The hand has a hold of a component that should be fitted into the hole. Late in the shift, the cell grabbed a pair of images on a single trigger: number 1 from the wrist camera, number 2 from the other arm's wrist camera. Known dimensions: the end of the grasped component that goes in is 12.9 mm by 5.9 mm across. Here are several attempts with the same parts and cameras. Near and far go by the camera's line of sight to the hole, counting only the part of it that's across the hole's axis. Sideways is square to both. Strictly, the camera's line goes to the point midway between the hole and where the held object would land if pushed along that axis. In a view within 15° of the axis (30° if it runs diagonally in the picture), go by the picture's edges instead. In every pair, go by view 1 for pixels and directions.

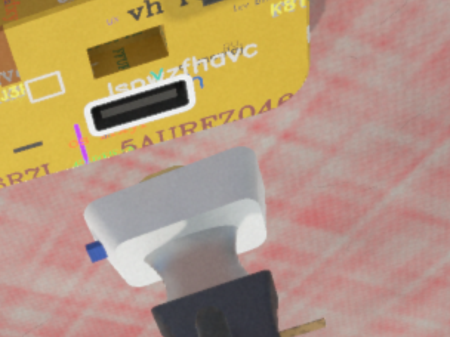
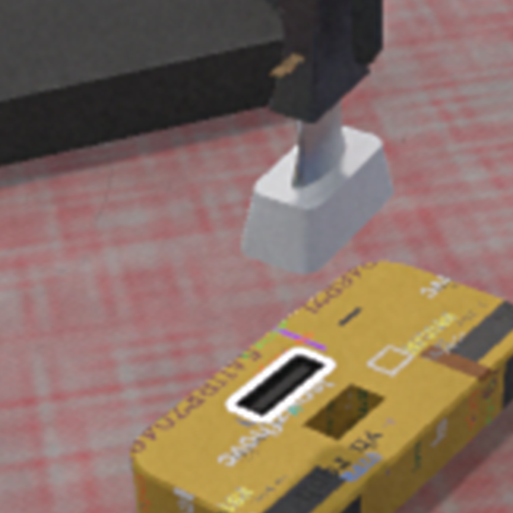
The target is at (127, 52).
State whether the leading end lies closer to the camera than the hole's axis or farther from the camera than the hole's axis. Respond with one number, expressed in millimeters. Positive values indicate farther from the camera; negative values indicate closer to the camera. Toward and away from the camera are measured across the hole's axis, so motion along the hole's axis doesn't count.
5.7
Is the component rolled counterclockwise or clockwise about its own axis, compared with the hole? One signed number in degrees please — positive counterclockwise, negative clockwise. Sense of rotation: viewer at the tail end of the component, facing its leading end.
5.6
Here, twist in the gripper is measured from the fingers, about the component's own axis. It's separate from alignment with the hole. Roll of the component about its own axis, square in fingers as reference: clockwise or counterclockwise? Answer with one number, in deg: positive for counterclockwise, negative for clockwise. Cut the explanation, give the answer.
4.7
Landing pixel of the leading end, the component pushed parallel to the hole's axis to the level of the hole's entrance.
(129, 76)

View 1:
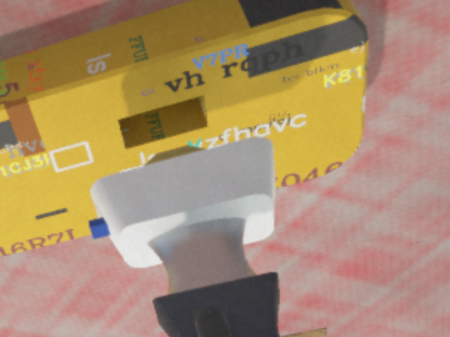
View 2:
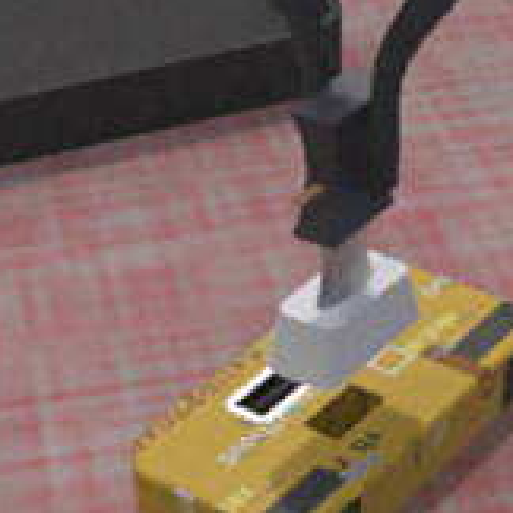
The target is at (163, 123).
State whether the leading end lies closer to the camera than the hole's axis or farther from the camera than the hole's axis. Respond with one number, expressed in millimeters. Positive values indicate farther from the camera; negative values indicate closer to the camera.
0.0
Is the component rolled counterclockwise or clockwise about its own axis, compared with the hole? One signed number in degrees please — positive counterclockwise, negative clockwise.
0.0
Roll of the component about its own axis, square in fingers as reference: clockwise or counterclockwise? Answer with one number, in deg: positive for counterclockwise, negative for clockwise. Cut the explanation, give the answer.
0.0
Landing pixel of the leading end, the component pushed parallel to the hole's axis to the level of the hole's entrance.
(163, 123)

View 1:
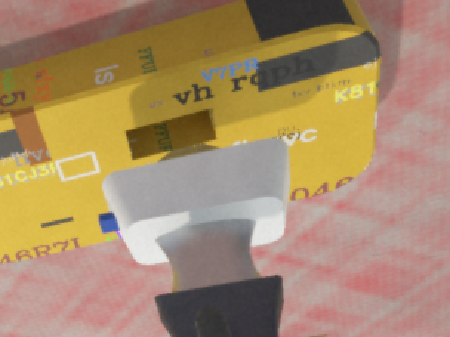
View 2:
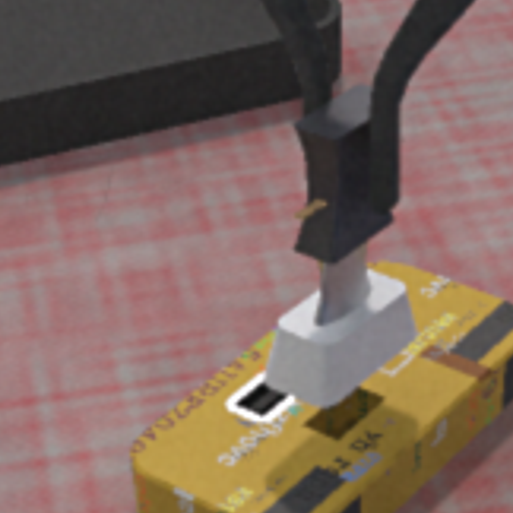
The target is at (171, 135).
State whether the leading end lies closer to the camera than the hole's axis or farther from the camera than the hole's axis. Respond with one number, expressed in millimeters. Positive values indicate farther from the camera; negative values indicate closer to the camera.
-0.5
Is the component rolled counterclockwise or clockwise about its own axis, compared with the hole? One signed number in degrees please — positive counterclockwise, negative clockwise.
0.0
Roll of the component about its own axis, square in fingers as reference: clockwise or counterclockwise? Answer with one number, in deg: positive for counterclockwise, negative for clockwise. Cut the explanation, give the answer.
0.0
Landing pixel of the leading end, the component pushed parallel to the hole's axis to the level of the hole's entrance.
(182, 130)
